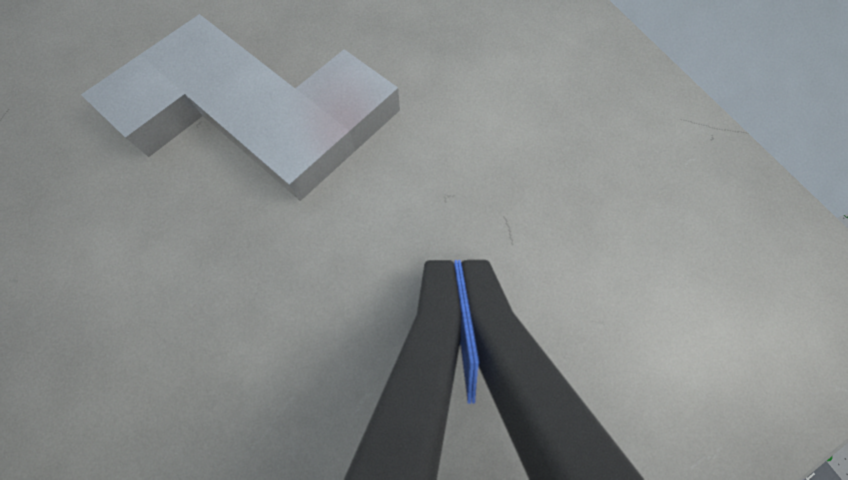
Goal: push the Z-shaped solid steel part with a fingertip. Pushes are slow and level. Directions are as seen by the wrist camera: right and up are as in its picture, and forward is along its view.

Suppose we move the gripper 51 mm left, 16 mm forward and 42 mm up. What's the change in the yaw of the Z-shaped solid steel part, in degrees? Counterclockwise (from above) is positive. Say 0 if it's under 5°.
0
